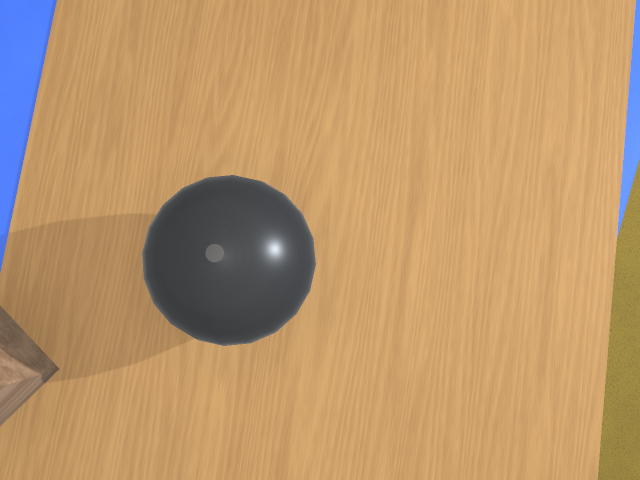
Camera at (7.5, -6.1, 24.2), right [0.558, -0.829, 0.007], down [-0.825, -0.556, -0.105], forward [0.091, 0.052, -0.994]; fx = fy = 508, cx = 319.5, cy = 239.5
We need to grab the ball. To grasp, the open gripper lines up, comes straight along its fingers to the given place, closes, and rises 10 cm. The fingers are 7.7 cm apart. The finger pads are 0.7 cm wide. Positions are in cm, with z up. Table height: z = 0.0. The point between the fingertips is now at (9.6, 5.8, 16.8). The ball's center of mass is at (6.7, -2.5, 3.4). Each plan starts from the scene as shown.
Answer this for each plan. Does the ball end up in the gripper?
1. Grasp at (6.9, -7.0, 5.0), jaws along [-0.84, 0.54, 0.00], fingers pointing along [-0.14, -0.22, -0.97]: No.
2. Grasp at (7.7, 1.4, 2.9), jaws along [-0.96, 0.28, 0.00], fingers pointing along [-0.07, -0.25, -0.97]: No.
